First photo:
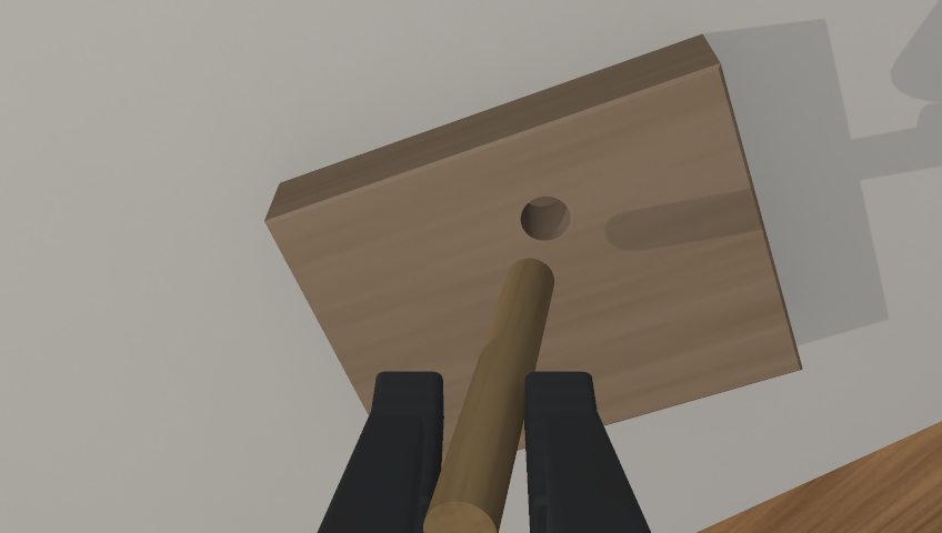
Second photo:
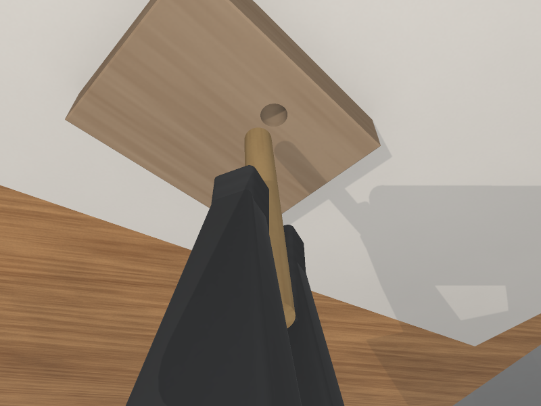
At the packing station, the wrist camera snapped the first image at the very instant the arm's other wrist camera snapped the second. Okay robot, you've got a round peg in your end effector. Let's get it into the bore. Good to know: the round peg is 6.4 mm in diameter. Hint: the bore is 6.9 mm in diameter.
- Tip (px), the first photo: [530, 280]
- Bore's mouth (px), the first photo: [545, 218]
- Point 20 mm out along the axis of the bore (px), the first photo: [554, 293]
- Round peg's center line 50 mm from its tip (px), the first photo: [465, 512]
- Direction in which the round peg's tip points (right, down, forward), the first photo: [0.17, -0.39, 0.91]
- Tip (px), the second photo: [258, 140]
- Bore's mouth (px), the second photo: [273, 115]
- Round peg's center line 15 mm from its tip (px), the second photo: [260, 172]
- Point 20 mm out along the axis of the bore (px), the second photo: [276, 166]
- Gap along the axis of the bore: 11 mm
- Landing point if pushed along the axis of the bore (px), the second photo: [257, 112]
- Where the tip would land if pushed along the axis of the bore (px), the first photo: [527, 239]
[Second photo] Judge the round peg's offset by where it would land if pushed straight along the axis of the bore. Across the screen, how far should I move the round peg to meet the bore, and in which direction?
4 mm to the right
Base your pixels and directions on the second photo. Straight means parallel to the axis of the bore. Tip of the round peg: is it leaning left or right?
Left.
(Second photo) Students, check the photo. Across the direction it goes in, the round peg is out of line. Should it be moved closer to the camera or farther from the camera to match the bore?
Farther
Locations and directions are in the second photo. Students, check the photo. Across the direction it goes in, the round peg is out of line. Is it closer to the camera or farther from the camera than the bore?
Closer
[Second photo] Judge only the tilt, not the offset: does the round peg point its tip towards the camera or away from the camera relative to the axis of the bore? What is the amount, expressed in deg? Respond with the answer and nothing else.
Away, 11°
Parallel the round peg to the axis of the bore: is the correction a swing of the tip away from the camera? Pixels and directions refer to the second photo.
No
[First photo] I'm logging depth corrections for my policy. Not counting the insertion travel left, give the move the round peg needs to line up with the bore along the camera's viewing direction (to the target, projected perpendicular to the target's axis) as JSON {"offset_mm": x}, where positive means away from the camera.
{"offset_mm": -3}
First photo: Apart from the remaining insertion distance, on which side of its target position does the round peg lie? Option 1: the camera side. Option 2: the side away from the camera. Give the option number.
2
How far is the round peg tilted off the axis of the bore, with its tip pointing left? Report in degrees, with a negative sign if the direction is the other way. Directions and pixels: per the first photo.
-8
